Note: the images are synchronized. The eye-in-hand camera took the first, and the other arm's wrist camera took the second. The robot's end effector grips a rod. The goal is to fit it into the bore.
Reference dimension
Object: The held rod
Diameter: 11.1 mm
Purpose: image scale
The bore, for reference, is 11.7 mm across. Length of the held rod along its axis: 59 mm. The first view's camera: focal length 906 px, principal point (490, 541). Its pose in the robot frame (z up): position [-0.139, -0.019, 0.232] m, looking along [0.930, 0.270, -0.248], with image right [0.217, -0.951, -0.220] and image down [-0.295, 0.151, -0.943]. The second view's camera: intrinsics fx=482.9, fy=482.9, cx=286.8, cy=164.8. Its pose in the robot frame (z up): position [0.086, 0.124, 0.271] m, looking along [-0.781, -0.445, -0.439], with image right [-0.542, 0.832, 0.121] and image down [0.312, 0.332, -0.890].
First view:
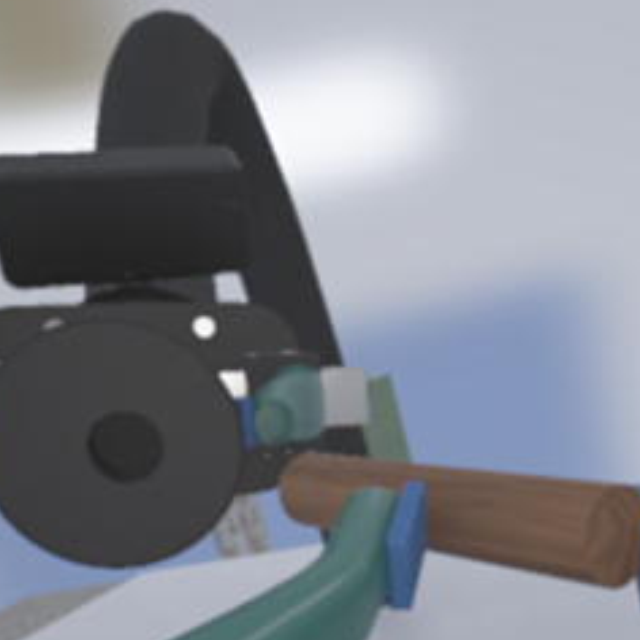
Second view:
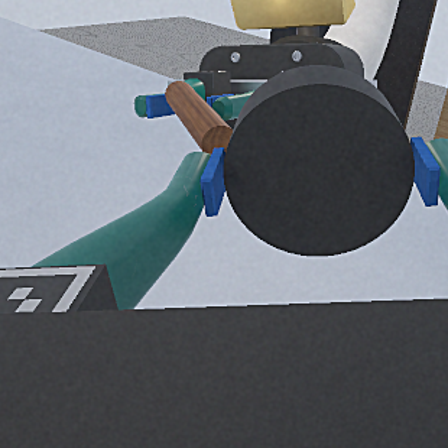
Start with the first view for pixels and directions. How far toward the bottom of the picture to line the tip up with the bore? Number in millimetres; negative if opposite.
-5.1
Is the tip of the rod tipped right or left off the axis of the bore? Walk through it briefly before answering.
Tip at (311, 489)
50 mm back along its center line: (556, 527)
If it were straight, that would be at (379, 562)
The difference has a component of 189.1 px right
At about 9.15 px/mm, that's 189.1 / 9.15 = 20.7 mm
Its tail end leans asin(20.7 / 50) = 24° that way, so its tip points left
So: Left
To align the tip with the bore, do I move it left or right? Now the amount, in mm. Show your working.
Tip at (311, 489), bore at (125, 447)
Gap along the axis ≈ 21.3 mm
Pushed straight in, it lands at (294, 471)
Its miss has a component of 166.8 px right
Scale that way ≈ 6.27 px/mm
Offset = 166.8 / 6.27 = 26.6 mm
So: 26.6 mm left
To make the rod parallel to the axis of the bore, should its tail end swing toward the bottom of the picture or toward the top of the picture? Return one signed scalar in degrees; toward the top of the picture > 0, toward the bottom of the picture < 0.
-2
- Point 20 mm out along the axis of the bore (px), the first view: (117, 461)
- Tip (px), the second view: (219, 143)
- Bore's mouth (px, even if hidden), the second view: (309, 147)
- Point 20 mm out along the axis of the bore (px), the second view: (308, 120)
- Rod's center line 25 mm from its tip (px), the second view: (199, 119)
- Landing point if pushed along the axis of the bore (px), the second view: (207, 174)
